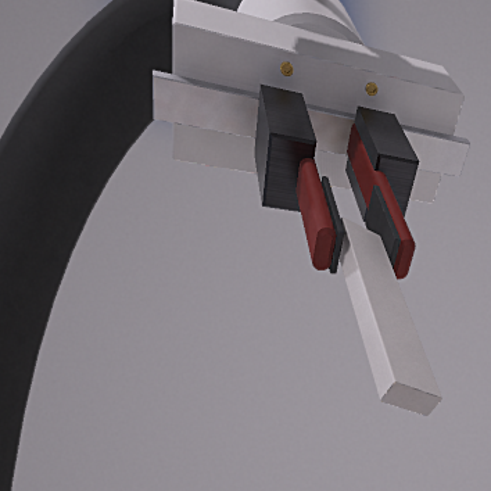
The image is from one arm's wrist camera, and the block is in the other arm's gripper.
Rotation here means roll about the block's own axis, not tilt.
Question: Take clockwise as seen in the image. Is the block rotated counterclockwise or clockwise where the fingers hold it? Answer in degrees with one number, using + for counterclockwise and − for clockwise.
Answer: -20
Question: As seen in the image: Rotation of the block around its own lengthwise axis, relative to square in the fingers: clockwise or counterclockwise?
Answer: clockwise
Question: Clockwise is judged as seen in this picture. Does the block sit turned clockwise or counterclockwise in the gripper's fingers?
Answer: clockwise
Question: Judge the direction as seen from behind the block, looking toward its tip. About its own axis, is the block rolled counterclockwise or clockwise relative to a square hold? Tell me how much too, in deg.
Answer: 20 degrees counterclockwise
